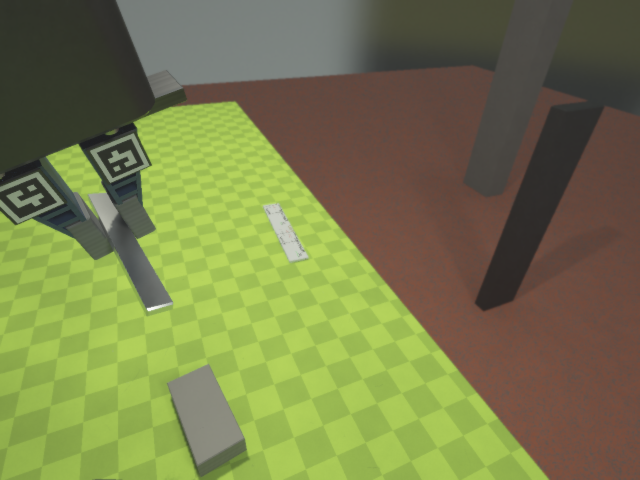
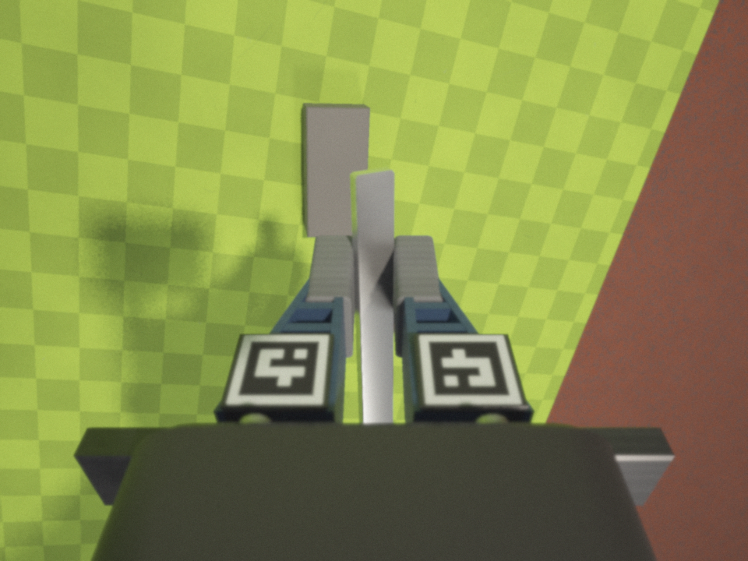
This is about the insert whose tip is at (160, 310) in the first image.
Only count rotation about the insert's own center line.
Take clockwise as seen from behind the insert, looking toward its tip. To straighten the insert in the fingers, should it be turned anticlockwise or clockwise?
Clockwise
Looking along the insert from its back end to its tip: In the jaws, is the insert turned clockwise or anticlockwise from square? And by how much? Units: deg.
25 deg anticlockwise
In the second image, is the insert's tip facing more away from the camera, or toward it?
Away
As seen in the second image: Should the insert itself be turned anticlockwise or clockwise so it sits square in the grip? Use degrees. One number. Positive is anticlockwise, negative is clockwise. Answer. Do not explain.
-25
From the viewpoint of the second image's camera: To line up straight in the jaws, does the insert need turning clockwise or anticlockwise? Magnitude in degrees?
25 deg clockwise
